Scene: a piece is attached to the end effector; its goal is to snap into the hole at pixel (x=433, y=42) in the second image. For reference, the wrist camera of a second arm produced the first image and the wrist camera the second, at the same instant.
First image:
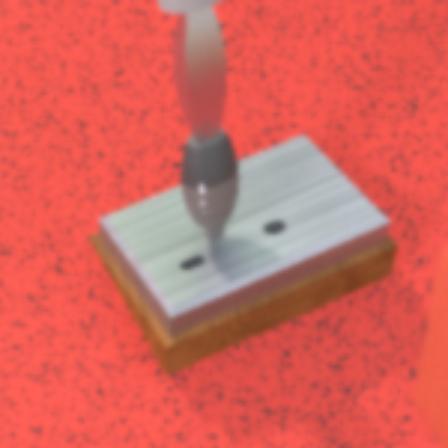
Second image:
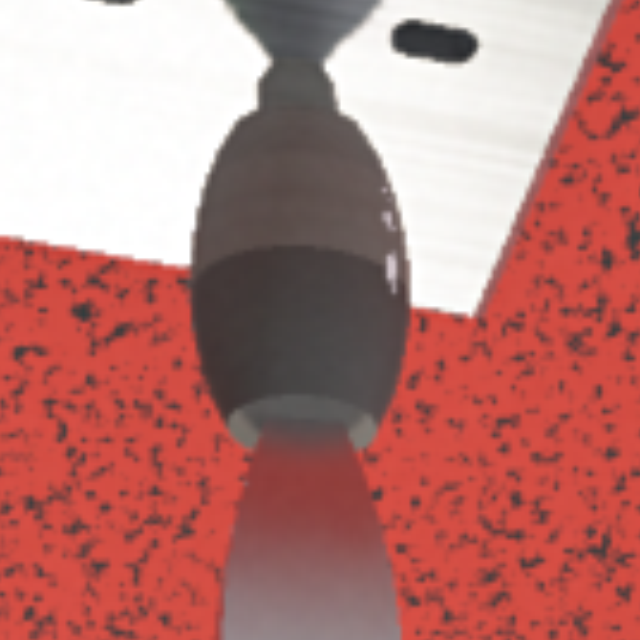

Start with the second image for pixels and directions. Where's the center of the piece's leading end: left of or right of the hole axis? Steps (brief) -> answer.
Leading end at (296, 66), hole at (433, 42)
Gap along the axis ≈ 0.3 mm
Pushed straight in, it lands at (296, 63)
Its miss has a component of 139.0 px left
Scale that way ≈ 15.42 px/mm
Offset = 139.0 / 15.42 = 9.0 mm
=> Left

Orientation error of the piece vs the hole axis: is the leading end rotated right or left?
Right

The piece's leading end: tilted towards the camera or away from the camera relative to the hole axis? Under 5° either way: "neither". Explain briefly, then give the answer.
Leading end at (296, 66)
30 mm back along its center line: (302, 456)
If it were straight, that would be at (323, 390)
The difference has a component of 71.1 px away from the camera
At about 12.45 px/mm, that's 71.1 / 12.45 = 5.7 mm
Its tail end leans asin(5.7 / 30) = 11° that way, so its leading end points towards the camera
=> Towards

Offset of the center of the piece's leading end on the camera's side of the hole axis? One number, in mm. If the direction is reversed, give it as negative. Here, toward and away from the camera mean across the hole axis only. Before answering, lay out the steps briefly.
The second image: leading end at (296, 66), hole at (433, 42)
The first image: leading end at (215, 237), hole at (192, 262)
Let g be the gap along the axis, d the offset away from the second image's camera, and s the offset to the right in the second image
s ≈ -9.0 mm
In the second image it looks 0.0 mm out along the axis: 0.6 g + 0.8 d + 0.04 s = 0.0
In the first image it looks 4.9 mm across the axis (right is positive): -0.83 d - 0.56 s = 4.9
Solving: g = 0.4 mm, d = 0.2 mm
=> -0.2

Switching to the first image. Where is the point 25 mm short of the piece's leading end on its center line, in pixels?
(207, 148)

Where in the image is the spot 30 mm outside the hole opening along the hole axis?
(197, 169)

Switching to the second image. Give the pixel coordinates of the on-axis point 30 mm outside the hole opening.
(483, 364)

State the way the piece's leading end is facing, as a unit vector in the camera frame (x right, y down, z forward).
[0.00, -0.83, 0.56]

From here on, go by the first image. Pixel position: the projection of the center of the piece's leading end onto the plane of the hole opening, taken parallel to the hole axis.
(215, 238)

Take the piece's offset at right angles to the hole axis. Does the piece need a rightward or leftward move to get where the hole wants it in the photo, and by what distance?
Leftward, 4.8 mm

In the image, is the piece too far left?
No

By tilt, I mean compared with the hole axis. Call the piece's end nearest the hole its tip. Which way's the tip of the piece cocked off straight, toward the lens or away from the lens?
Toward

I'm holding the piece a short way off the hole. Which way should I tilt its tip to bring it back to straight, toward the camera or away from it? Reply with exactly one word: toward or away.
away
